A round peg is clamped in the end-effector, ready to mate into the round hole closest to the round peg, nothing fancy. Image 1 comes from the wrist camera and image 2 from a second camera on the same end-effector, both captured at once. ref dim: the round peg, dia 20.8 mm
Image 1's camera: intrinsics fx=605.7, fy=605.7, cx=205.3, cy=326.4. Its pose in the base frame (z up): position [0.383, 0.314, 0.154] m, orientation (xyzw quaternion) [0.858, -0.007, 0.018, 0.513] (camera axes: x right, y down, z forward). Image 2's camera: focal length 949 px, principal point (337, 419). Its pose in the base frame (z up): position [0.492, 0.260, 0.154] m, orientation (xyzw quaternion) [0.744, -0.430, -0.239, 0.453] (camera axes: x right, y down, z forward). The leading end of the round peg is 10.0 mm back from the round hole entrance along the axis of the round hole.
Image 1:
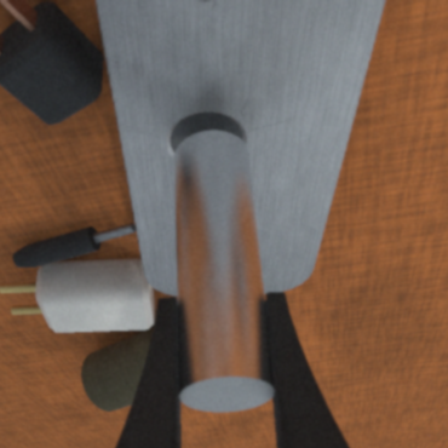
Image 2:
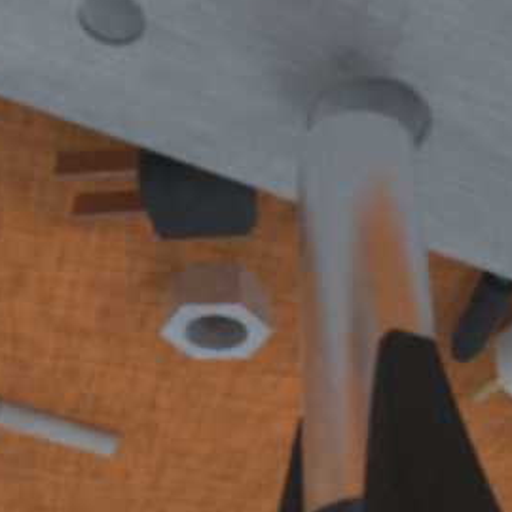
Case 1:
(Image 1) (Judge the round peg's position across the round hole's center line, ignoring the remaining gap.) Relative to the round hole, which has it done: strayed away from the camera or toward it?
toward
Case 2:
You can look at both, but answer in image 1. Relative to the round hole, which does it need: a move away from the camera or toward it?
away
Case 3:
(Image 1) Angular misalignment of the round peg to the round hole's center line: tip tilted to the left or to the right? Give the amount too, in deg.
0°
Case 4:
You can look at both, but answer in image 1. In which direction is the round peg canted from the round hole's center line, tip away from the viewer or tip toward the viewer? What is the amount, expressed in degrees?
0°
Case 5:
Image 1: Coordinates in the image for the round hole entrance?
(206, 142)
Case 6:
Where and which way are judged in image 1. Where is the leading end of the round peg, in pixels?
(211, 159)
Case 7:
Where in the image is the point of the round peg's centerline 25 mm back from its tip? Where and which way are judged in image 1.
(216, 232)
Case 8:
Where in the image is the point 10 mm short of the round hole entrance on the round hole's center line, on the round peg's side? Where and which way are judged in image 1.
(208, 169)
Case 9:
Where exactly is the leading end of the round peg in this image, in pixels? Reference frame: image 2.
(355, 156)
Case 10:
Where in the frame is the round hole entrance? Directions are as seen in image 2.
(369, 126)
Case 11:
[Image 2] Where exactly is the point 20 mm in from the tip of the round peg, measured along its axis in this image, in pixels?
(361, 246)
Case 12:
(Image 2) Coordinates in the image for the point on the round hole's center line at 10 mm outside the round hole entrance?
(371, 167)
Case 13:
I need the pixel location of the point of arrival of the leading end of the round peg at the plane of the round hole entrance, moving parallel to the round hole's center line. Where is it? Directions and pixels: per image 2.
(353, 114)
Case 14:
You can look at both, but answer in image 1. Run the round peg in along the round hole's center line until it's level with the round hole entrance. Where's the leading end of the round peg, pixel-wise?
(210, 132)
